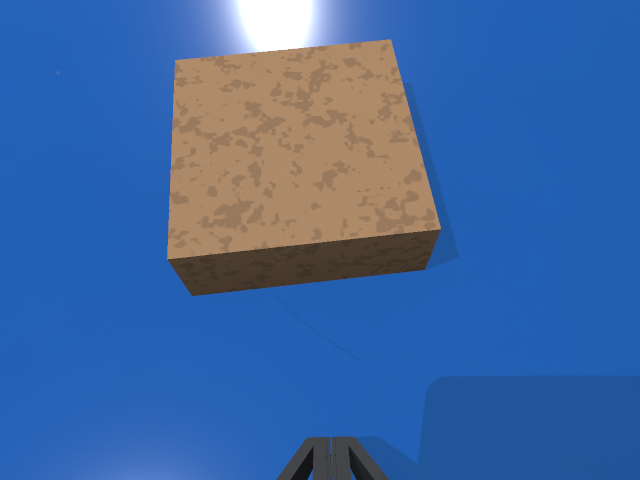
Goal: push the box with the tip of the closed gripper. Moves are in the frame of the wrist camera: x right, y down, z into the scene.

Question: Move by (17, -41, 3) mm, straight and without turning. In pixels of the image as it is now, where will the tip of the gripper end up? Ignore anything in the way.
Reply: (407, 249)

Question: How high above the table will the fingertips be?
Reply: 31 mm

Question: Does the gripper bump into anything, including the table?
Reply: No.

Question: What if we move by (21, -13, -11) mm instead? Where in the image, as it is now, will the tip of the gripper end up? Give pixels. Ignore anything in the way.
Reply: (444, 402)
